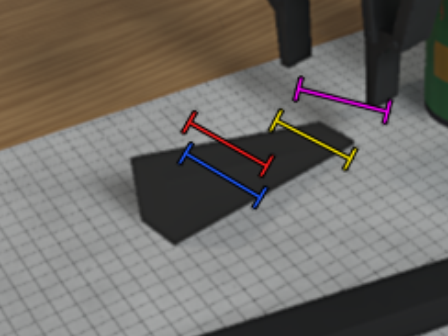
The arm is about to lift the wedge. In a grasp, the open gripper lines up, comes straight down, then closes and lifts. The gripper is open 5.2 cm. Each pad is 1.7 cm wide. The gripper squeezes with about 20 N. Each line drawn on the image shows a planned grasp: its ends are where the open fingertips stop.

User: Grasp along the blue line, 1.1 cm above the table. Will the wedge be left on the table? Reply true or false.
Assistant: false
